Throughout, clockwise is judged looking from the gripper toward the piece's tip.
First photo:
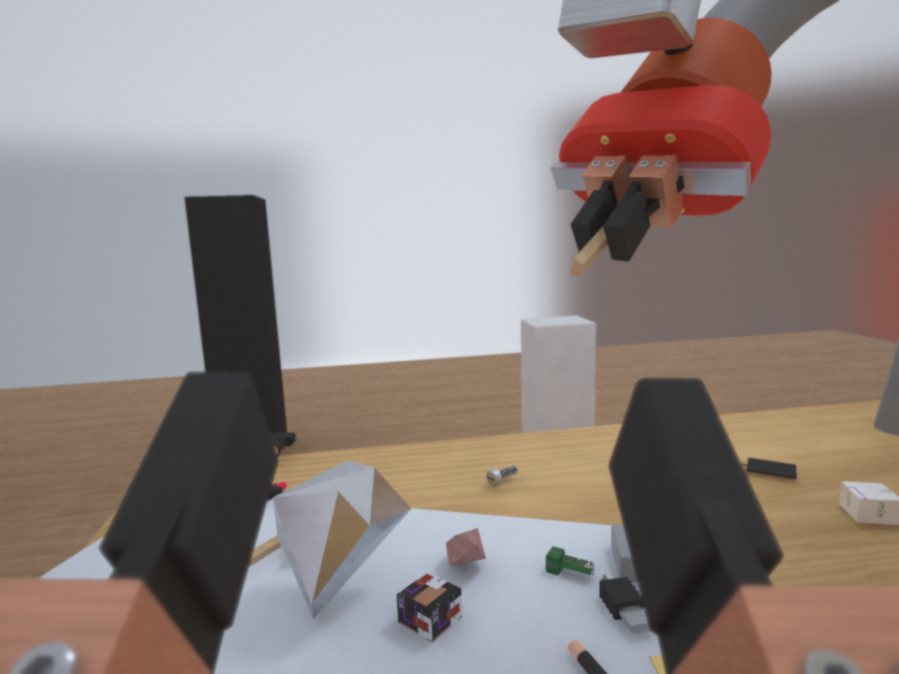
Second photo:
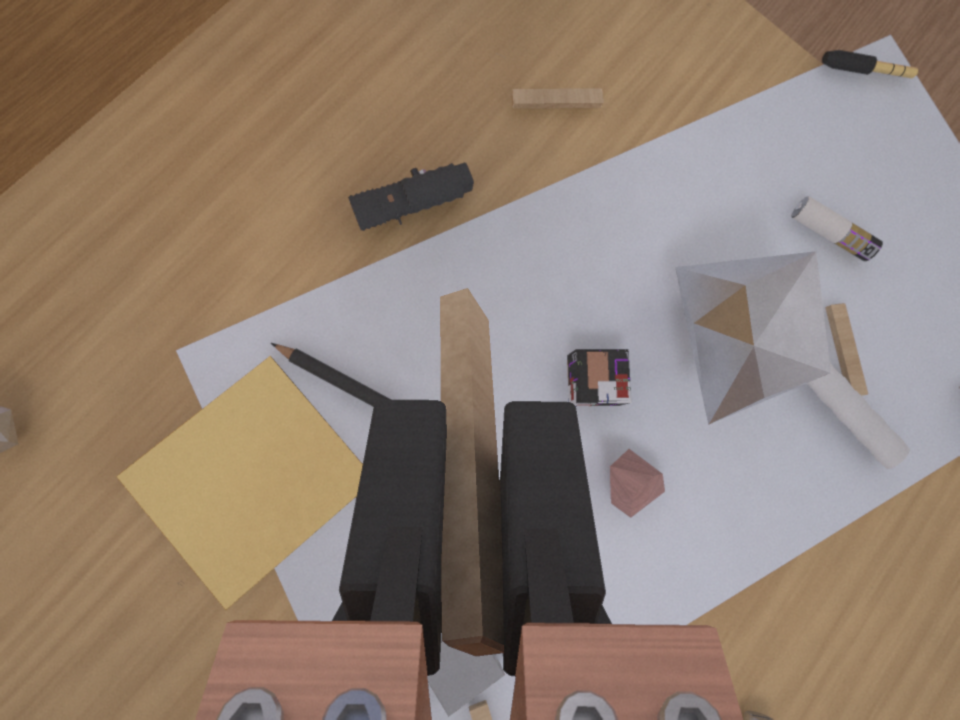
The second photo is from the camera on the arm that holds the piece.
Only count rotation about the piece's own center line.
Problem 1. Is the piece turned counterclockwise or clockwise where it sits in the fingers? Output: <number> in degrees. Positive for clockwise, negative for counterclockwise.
-23
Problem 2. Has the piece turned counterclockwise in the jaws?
yes
